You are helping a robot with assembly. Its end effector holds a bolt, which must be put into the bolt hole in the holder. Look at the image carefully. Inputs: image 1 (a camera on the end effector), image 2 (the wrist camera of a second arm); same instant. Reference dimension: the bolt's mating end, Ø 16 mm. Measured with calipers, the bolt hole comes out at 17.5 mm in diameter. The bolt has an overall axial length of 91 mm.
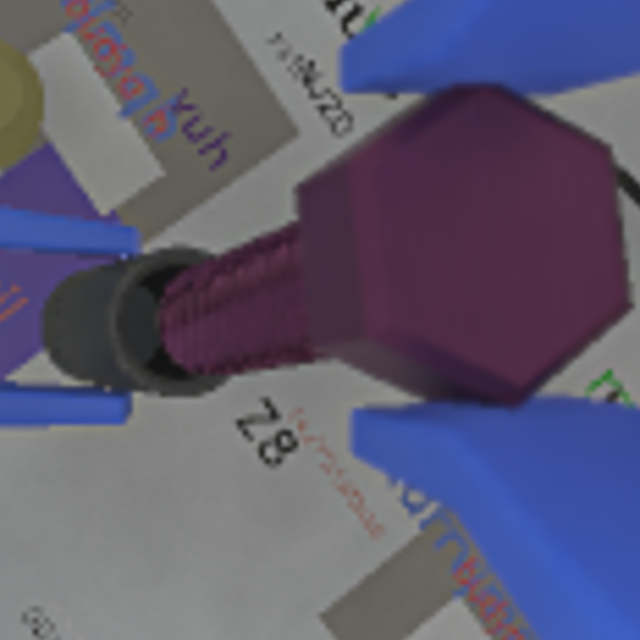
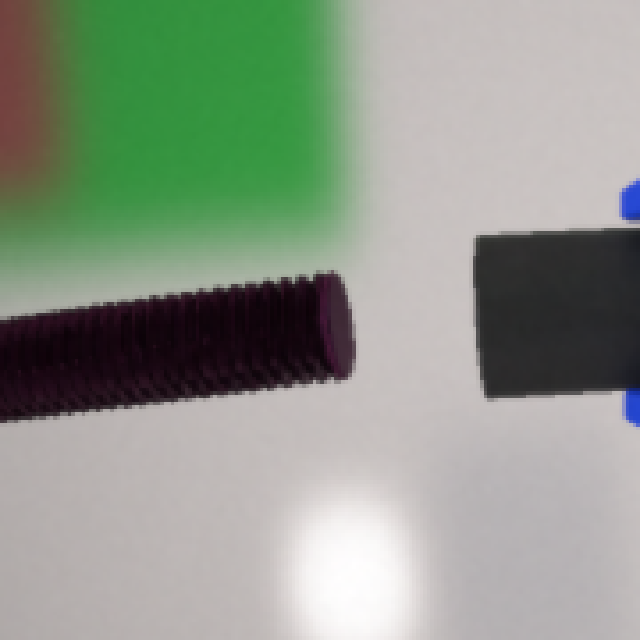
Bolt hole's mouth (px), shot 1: (181, 322)
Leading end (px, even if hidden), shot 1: (211, 320)
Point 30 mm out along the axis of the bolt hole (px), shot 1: (233, 319)
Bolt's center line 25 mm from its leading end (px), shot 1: (265, 304)
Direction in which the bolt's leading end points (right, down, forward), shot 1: [-0.43, 0.09, 0.90]
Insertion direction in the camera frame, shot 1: [-0.41, 0.03, 0.91]
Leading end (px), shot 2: (342, 325)
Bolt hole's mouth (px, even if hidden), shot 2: (480, 317)
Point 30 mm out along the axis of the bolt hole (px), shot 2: (273, 329)
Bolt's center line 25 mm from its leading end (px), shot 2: (180, 346)
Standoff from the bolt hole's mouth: 19.6 mm
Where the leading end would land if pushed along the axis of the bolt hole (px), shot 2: (480, 317)
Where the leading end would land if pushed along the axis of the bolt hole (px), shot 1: (179, 322)

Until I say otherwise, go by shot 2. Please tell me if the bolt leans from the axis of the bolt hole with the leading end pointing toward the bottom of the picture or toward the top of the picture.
Up

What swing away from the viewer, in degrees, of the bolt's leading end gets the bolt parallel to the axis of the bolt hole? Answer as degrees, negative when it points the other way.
+1

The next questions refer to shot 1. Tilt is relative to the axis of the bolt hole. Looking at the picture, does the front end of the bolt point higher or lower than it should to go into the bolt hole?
lower

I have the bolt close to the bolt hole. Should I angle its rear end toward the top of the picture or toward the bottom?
Bottom
